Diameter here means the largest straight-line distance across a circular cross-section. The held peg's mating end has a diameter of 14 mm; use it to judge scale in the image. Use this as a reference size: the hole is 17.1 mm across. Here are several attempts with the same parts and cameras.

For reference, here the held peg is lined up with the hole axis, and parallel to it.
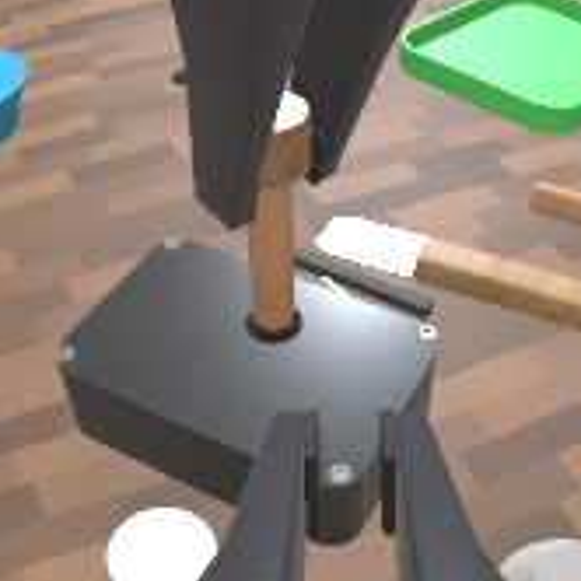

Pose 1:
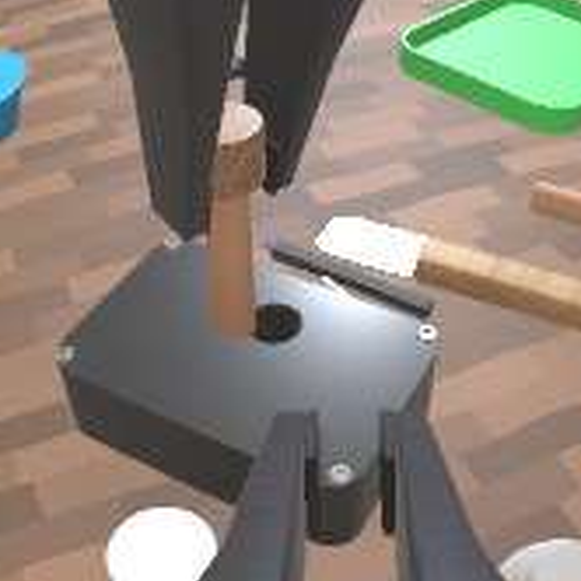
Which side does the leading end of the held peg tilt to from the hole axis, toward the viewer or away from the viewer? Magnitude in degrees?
0.1° away
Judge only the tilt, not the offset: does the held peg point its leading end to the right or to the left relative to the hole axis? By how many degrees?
0.0°
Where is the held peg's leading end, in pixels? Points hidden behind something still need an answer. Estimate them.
[235, 324]
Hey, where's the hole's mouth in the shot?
[274, 323]
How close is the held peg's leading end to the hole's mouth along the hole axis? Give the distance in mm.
0.2 mm

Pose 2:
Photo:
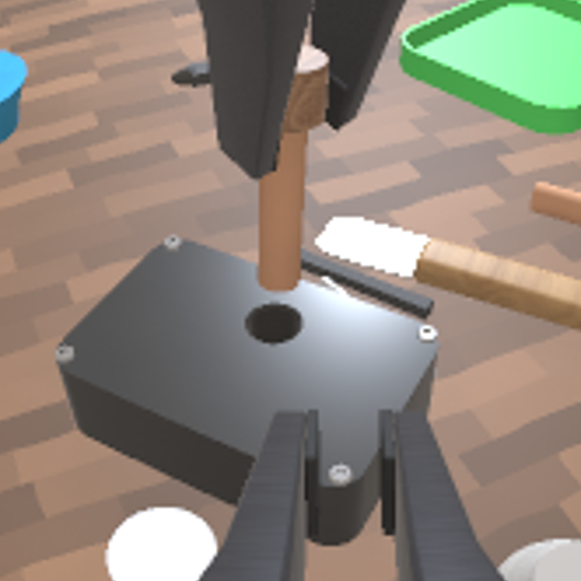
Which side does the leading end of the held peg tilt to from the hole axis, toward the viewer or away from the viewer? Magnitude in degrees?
5.8° toward
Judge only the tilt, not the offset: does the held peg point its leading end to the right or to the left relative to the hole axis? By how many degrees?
3.0° left
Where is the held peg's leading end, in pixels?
[279, 280]
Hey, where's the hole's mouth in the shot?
[274, 323]
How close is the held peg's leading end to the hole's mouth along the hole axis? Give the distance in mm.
12.5 mm

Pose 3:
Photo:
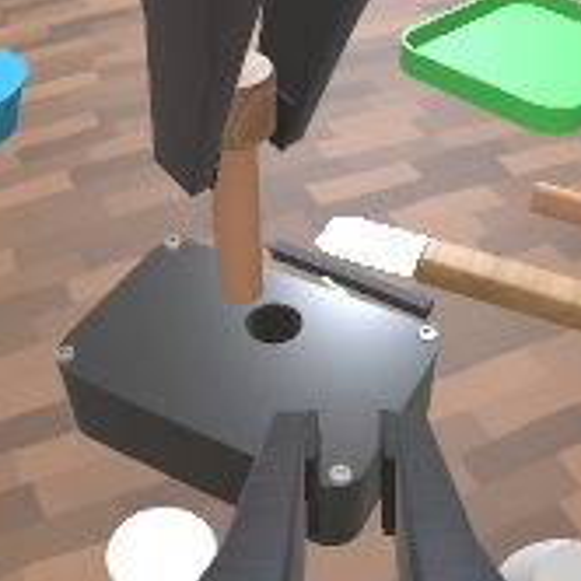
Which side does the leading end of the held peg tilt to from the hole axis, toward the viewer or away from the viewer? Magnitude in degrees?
0.0°
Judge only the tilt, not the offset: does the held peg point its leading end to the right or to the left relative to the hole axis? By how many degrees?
0.0°
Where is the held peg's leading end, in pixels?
[241, 289]
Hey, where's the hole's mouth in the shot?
[274, 323]
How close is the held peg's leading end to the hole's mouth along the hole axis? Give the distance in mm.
19.0 mm

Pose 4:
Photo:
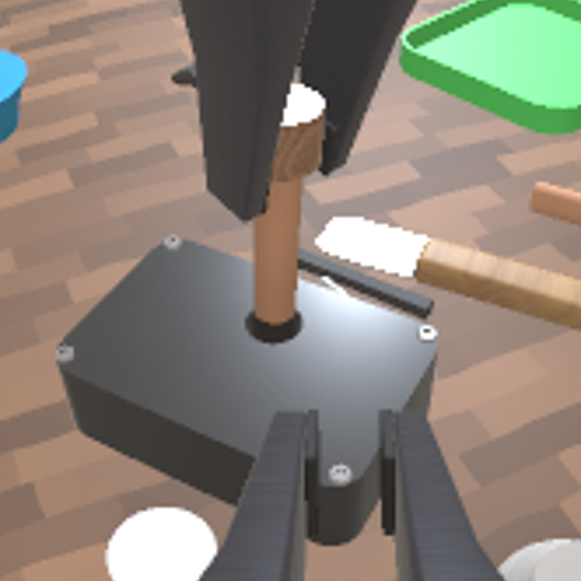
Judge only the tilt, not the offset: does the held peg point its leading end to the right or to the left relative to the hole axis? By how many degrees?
2.9° left
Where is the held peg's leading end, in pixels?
[274, 308]
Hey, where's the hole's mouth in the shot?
[274, 323]
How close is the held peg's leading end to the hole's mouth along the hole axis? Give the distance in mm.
4.9 mm

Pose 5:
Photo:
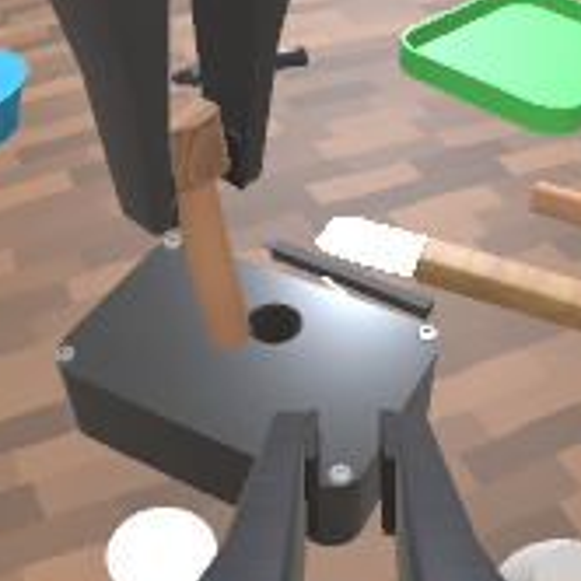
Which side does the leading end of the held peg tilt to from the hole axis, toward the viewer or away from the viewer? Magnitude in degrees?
8.9° toward
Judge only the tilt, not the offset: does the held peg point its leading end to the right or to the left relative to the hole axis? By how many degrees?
7.8° right
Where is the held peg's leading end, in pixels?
[229, 335]
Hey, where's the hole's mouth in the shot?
[274, 323]
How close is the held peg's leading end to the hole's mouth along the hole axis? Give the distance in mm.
1.6 mm

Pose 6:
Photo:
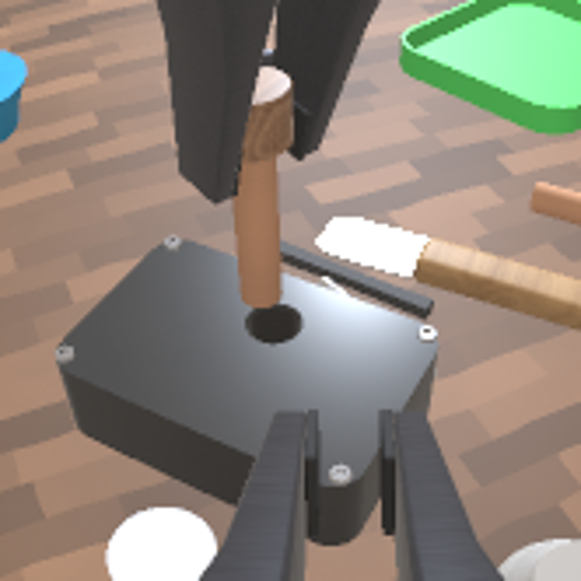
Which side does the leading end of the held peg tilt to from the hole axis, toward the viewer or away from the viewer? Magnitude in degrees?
0.4° toward
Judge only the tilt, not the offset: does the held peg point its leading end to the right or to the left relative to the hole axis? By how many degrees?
0.7° right
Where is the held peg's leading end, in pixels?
[261, 293]
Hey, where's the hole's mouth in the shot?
[274, 323]
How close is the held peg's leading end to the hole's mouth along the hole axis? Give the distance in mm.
9.0 mm

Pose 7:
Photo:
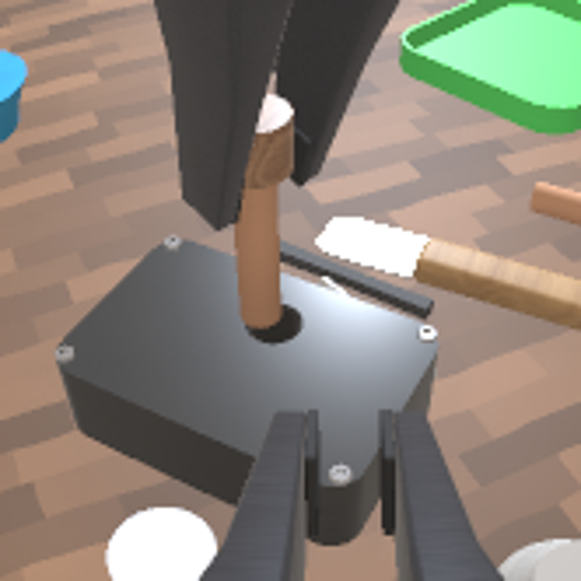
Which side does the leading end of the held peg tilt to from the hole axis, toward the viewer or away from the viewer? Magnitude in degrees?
0.0°
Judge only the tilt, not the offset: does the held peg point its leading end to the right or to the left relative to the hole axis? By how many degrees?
0.0°
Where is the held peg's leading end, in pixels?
[260, 313]
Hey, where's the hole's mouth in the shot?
[274, 323]
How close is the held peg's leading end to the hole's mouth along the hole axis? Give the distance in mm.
0.1 mm
